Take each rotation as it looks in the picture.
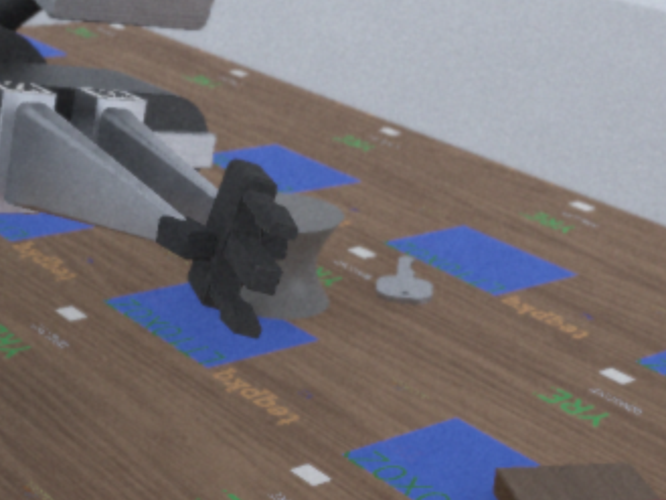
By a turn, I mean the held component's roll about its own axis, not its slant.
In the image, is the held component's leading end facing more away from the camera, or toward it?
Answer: Toward

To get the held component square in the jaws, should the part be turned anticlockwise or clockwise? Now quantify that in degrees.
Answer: 8.5° anticlockwise

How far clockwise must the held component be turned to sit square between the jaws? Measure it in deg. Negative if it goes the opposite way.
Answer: -8.5
